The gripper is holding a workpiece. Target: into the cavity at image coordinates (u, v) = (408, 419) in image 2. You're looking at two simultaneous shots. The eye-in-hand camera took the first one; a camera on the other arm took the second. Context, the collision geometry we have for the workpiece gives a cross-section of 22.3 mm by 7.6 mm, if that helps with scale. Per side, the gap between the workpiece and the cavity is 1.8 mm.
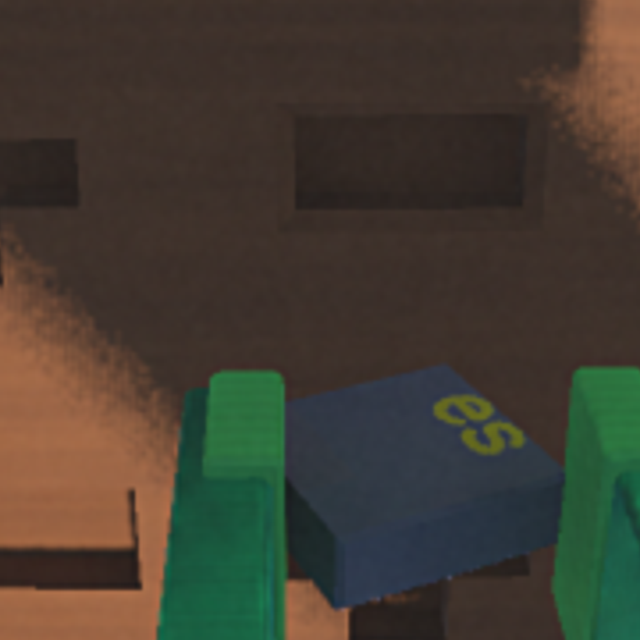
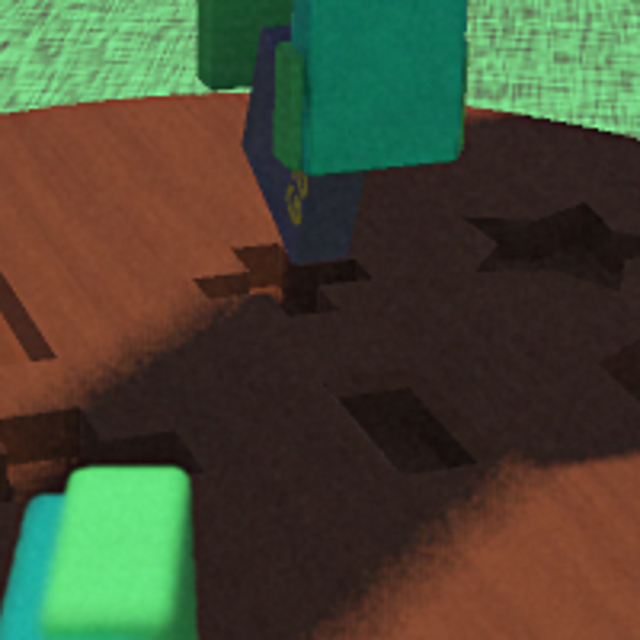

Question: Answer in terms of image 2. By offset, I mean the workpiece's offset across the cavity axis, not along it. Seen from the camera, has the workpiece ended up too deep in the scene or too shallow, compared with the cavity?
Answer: Too deep
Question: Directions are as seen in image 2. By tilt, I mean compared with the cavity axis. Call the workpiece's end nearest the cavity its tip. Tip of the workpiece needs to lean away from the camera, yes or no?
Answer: No
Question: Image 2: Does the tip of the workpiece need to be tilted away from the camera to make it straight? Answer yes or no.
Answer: no
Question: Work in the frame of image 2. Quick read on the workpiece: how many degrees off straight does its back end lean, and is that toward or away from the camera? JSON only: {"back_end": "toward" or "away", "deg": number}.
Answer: {"back_end": "toward", "deg": 23}
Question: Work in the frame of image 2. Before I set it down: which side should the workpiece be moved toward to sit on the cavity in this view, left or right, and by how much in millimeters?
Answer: Right, 16.9 millimeters
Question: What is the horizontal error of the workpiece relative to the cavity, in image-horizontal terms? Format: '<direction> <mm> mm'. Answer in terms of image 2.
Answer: left 16.9 mm
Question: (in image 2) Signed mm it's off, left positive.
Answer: 16.9 mm
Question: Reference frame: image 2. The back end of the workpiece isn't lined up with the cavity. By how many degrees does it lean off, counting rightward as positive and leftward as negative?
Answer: +7°
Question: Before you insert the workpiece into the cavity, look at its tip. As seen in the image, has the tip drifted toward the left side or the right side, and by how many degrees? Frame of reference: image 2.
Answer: The left side, 7 degrees
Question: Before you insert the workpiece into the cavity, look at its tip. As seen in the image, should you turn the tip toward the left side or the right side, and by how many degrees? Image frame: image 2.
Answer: The right side, 7 degrees
